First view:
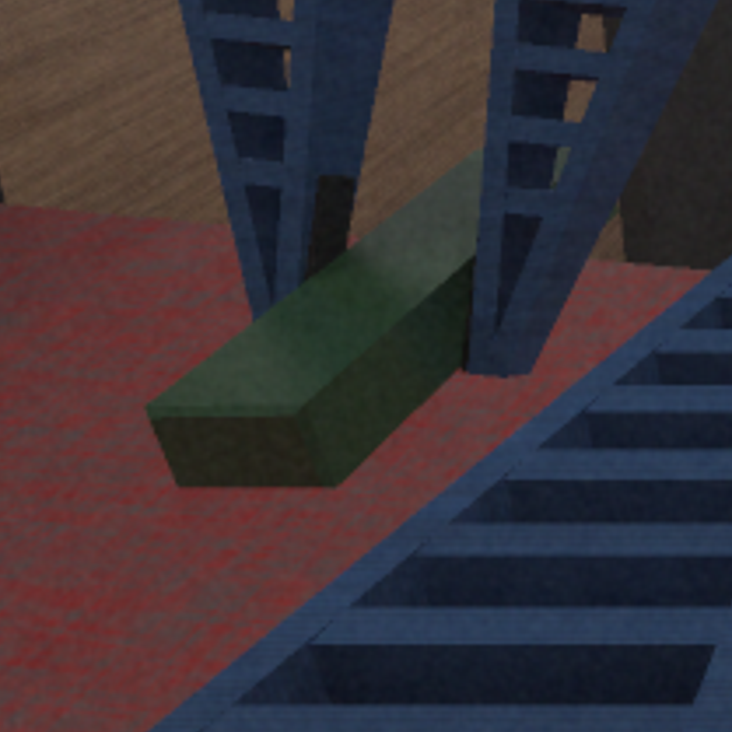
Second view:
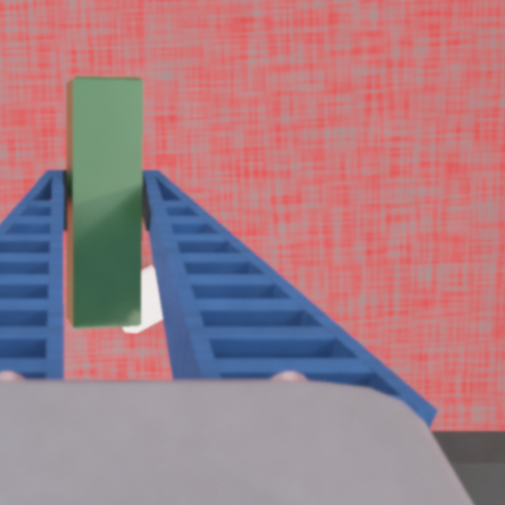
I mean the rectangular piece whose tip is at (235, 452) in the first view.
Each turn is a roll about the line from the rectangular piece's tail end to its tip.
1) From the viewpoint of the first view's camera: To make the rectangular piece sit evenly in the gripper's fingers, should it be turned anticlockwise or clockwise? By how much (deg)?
Clockwise, 9°

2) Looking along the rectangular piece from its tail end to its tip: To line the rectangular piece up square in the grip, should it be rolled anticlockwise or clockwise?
Anticlockwise

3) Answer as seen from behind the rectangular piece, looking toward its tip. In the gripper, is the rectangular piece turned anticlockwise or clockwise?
Clockwise
